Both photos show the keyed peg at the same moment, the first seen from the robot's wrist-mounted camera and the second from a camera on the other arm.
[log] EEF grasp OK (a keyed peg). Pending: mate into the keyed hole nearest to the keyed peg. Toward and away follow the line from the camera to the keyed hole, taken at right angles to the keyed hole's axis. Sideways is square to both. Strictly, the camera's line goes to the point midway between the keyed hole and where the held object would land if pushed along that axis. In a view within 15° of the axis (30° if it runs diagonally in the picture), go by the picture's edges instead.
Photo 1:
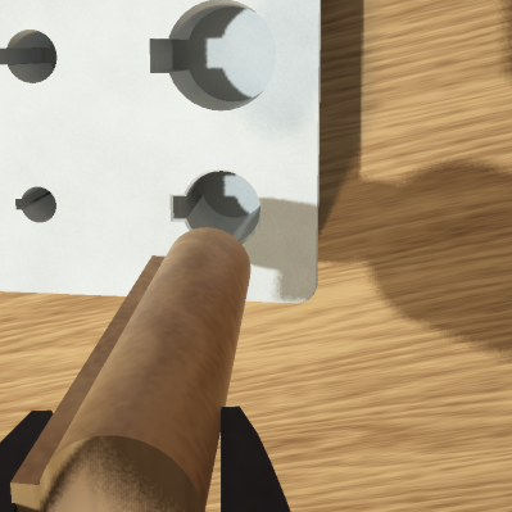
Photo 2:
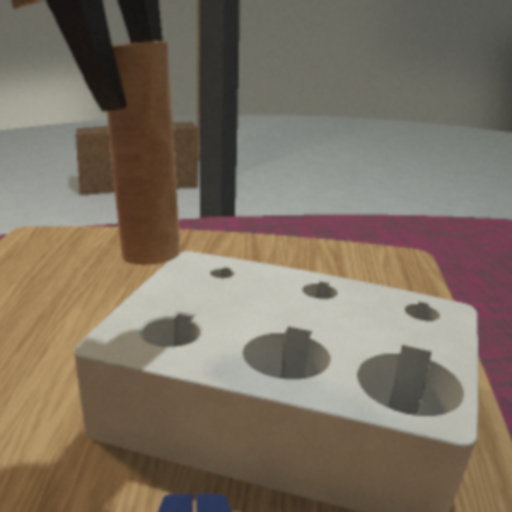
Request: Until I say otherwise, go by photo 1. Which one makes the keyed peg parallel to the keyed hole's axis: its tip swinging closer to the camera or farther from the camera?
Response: farther

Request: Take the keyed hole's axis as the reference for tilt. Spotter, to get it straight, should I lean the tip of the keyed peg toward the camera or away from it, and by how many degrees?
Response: Away from the camera, 3°

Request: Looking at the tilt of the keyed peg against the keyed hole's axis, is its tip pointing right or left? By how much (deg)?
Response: left, 1 deg

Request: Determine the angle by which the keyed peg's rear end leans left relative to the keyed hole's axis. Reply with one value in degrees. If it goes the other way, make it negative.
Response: -1

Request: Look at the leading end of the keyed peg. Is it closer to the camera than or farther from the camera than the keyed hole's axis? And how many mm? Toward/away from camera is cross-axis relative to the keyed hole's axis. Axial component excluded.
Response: farther, 6.9 mm

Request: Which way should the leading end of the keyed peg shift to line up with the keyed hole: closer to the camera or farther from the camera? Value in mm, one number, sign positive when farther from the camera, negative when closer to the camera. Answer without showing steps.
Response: -6.9

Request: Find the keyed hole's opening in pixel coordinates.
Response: [221, 209]

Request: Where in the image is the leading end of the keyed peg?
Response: [208, 268]

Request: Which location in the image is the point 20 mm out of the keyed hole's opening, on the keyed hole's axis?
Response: [213, 225]

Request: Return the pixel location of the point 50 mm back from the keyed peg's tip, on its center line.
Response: [172, 365]

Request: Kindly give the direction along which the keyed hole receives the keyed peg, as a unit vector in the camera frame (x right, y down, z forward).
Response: [0.11, -0.13, 0.99]

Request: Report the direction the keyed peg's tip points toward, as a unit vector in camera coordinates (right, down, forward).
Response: [0.11, -0.18, 0.98]

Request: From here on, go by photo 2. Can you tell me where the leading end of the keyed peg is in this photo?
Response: [151, 253]

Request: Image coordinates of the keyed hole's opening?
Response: [170, 330]

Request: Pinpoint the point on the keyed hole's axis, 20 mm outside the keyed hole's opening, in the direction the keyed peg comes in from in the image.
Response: [169, 290]

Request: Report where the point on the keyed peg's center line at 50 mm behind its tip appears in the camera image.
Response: [141, 137]

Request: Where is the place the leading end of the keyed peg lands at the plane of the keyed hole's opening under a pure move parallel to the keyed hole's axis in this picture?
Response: [154, 328]

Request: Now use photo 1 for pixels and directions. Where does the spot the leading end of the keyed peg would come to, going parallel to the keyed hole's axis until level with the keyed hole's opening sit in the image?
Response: [224, 230]

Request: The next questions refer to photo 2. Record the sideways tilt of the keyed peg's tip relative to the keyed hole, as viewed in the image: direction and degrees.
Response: Right, 3°

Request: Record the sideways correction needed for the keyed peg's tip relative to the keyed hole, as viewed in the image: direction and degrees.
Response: Left, 3°
